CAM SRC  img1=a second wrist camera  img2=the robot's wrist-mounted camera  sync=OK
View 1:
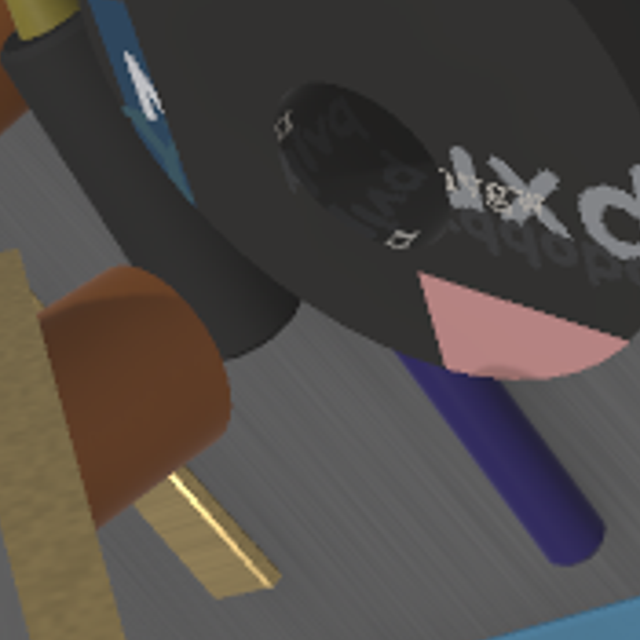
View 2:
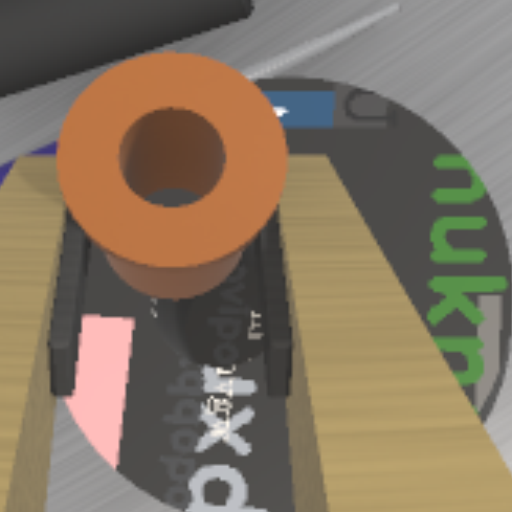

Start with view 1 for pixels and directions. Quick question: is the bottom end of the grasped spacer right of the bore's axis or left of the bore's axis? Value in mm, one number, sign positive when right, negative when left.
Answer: -1.6
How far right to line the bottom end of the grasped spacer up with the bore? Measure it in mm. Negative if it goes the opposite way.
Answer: 1.6
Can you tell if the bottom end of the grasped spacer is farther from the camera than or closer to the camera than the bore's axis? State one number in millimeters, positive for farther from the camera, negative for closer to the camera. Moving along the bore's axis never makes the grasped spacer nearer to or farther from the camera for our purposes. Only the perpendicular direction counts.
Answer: 2.0
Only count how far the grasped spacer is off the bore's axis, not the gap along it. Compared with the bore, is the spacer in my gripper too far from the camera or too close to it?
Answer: It's too far from the camera.
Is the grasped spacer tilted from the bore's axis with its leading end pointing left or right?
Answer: Right
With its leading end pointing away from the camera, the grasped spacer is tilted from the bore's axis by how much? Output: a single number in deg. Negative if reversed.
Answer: 8
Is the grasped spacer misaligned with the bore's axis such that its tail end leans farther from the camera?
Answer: No
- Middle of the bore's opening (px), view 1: x=360, y=166
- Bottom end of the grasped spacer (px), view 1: x=158, y=356
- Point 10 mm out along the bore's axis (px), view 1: x=292, y=240
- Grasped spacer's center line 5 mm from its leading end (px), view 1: x=112, y=387
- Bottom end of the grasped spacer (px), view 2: x=173, y=230
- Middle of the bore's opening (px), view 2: x=221, y=299
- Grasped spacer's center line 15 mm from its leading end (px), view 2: x=172, y=187
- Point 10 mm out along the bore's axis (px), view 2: x=204, y=282
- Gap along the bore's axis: 24.9 mm
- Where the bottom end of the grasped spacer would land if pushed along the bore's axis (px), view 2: x=219, y=279
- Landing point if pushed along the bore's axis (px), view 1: x=337, y=163
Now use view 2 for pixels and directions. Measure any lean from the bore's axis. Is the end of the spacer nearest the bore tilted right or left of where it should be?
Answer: left
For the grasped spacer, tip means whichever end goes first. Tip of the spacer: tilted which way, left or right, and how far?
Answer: 13° to the left
